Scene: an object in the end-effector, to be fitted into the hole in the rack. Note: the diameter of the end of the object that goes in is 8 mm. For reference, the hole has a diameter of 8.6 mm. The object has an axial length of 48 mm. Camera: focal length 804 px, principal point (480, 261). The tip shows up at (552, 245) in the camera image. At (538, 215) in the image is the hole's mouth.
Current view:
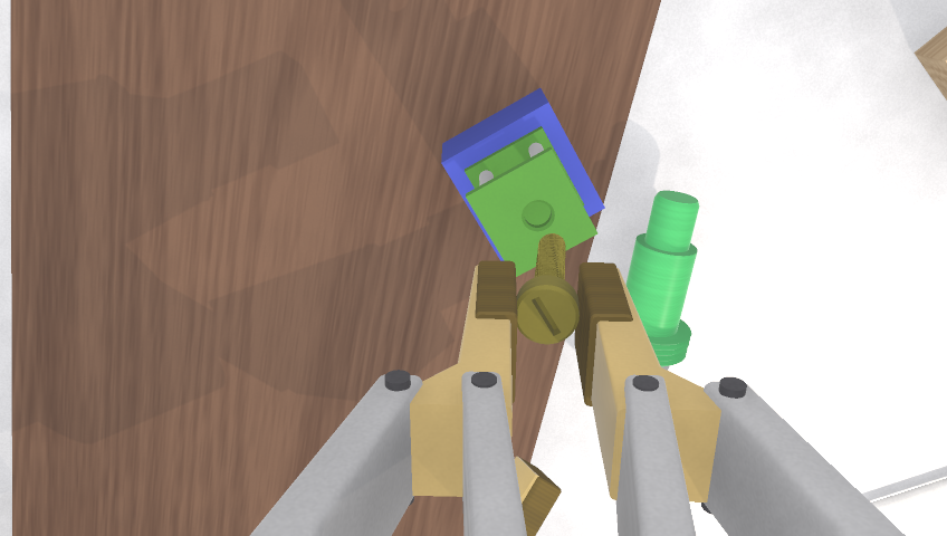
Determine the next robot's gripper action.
Tilt the object's tail end 7° right and 3° away from the camera, pivoting on its tip. Move the object 1.4 mm left and 0.7 mm towards the camera. Then guide it straight in.
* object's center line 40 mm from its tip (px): (547, 302)
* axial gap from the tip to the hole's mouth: 25.8 mm
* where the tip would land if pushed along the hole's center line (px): (543, 216)
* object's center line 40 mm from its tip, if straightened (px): (570, 305)
